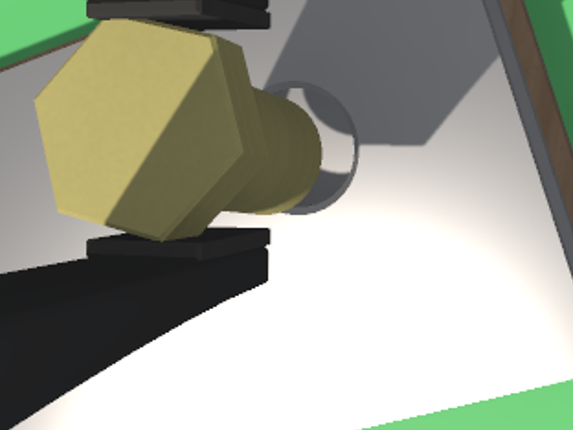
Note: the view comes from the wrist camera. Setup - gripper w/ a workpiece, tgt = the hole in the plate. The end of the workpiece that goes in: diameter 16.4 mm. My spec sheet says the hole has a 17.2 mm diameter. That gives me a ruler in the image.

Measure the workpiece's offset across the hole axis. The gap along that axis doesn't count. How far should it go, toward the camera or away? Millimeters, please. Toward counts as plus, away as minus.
+1.1 mm

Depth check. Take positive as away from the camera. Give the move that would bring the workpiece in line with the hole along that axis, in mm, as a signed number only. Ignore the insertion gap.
-1.1
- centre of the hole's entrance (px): (294, 148)

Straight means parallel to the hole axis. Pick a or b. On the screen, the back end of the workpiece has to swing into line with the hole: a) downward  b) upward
a

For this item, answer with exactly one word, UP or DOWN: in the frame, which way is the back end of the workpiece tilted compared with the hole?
UP
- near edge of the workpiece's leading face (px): (313, 144)
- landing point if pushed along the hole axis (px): (288, 150)
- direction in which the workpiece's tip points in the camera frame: [0.31, 0.11, 0.94]
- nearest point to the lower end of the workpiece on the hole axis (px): (277, 153)
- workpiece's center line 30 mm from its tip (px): (172, 133)

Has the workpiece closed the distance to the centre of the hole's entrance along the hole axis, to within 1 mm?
no

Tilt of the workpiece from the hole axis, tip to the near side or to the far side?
far side

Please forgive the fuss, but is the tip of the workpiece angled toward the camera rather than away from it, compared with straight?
No
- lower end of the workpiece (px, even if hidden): (270, 156)
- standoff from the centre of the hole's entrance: 6.8 mm
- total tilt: 11°
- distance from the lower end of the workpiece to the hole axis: 1.1 mm
